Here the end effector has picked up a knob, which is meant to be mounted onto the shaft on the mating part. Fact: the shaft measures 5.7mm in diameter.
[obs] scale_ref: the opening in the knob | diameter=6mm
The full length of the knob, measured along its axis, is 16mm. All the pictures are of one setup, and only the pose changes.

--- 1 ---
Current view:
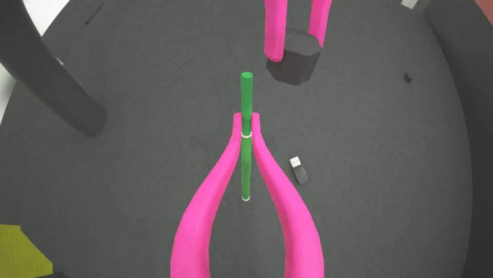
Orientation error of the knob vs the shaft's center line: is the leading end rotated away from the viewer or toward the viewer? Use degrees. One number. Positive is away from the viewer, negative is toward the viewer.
+12
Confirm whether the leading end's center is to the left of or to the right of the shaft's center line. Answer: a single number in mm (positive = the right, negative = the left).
+19
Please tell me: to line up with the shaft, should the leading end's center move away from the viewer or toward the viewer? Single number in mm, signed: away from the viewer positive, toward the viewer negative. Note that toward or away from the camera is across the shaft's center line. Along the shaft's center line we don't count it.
+7
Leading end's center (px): (288, 69)
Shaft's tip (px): (246, 74)

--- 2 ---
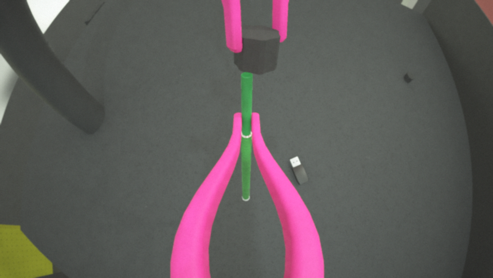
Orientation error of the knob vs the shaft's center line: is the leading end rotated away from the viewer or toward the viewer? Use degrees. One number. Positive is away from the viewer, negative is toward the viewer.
+1
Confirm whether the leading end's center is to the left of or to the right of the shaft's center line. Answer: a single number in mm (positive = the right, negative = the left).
+4
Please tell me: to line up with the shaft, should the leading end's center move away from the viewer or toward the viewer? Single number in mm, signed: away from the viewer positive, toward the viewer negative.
+1
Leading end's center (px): (255, 63)
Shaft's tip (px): (246, 74)

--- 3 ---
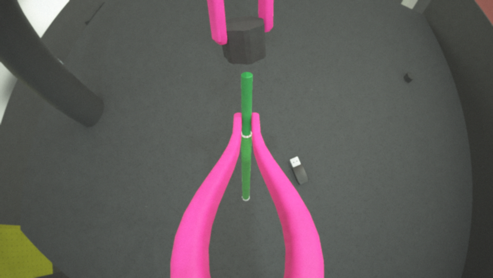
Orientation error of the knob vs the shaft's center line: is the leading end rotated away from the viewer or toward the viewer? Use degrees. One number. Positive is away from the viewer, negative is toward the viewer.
+4
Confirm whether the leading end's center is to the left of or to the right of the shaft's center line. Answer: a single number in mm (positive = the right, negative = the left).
-1
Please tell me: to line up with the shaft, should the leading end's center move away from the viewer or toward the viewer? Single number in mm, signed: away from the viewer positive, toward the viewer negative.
-1
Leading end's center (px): (245, 54)
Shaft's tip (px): (246, 74)

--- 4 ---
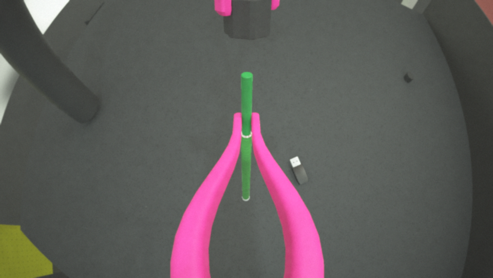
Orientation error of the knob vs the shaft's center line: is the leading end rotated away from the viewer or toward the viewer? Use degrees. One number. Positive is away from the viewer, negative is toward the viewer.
0
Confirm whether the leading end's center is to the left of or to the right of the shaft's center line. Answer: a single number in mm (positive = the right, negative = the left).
0
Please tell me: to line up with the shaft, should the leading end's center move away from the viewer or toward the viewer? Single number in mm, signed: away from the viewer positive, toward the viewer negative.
0
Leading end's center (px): (247, 32)
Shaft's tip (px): (246, 74)
